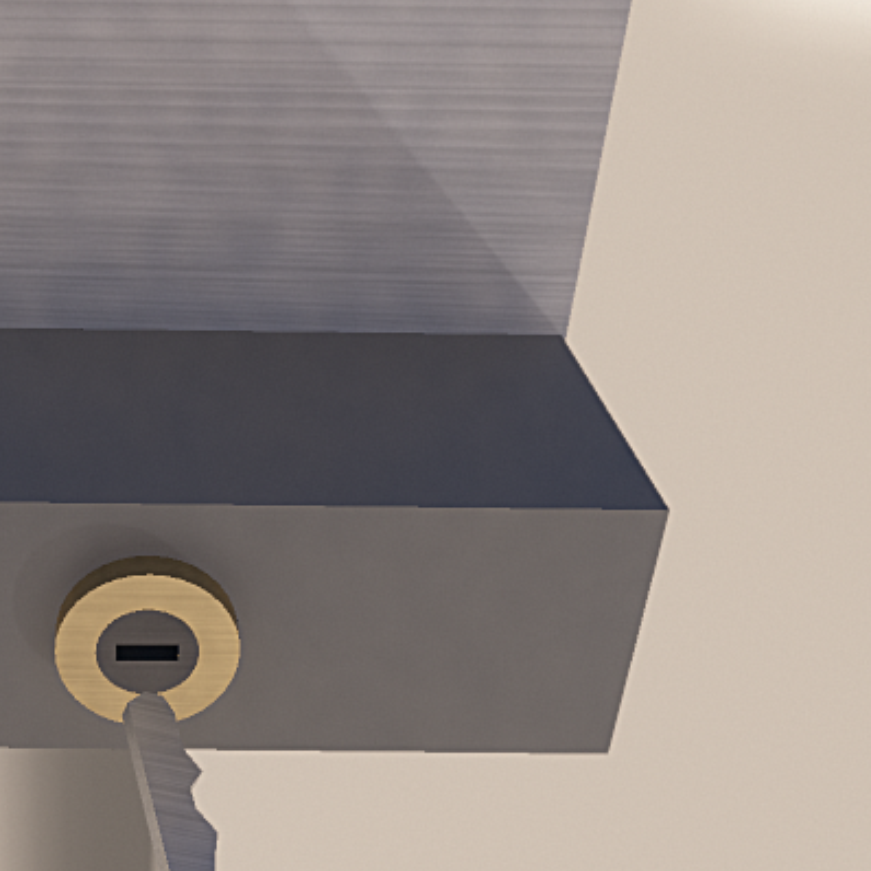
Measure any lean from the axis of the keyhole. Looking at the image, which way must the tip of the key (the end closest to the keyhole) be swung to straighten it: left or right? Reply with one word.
right
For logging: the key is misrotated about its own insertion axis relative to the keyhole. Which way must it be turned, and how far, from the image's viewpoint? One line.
counterclockwise 20 degrees
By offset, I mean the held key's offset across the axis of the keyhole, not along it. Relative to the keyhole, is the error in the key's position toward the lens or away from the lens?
Toward the lens
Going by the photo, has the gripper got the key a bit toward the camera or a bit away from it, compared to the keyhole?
A bit toward the camera, 8 mm.
